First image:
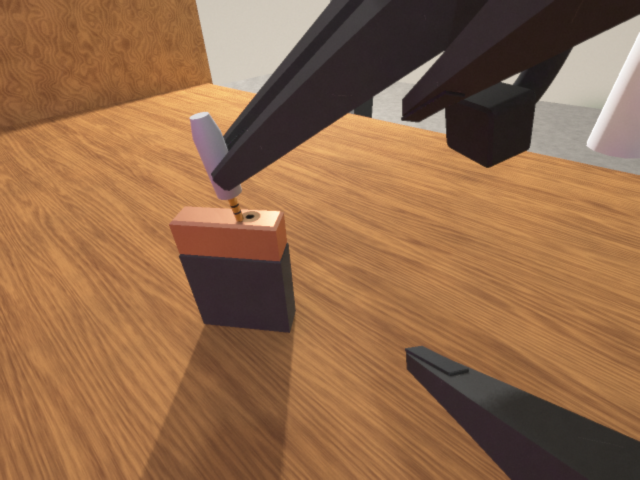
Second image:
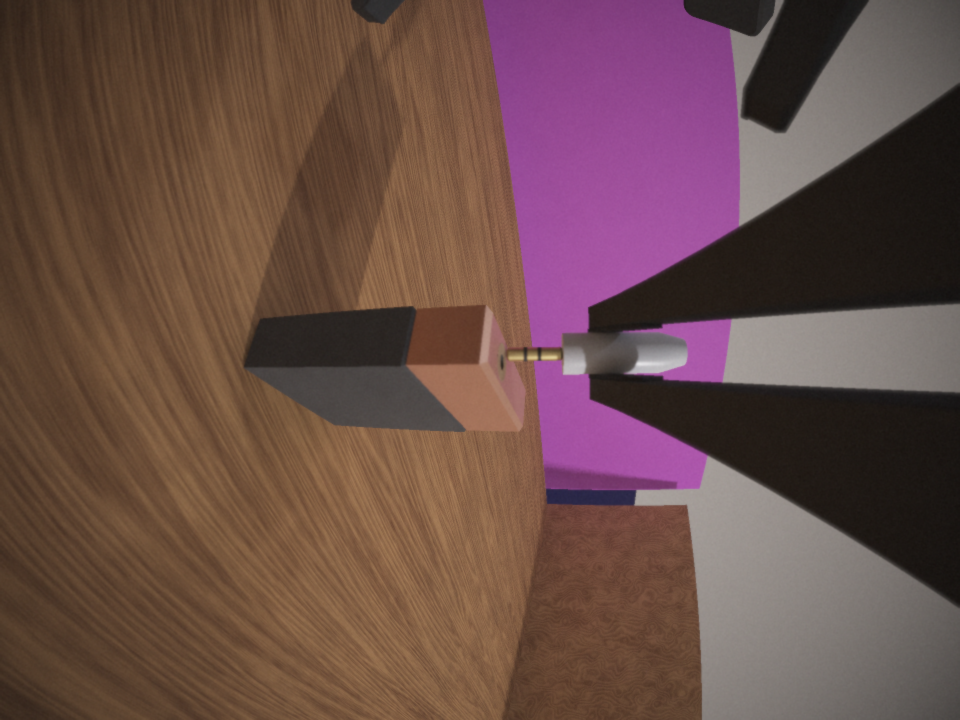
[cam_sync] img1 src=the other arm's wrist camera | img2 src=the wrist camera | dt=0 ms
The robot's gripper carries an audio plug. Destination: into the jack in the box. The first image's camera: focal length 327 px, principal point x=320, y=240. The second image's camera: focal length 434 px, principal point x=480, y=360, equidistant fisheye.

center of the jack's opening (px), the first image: x=250, y=216
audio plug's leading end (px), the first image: x=240, y=220
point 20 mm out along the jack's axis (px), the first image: x=242, y=175
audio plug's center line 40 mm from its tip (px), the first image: x=205, y=131
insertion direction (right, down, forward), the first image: [0.03, 0.80, 0.60]
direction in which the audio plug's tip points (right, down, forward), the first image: [0.16, 0.76, 0.63]
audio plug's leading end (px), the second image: x=506, y=354
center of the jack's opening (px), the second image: x=501, y=362
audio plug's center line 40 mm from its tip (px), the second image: x=662, y=352
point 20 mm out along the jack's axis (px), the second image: x=584, y=361
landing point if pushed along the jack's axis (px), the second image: x=505, y=354
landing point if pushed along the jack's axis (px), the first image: x=240, y=220
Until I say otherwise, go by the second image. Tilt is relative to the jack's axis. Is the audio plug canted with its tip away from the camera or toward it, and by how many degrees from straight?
Tip toward the camera, 8.2°
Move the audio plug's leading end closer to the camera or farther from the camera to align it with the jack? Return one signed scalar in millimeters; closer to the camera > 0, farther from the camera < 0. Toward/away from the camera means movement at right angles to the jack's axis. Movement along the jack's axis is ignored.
4.4
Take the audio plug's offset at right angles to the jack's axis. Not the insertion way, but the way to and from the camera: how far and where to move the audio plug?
4.4 mm closer to the camera
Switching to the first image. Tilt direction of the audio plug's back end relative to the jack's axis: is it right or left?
left
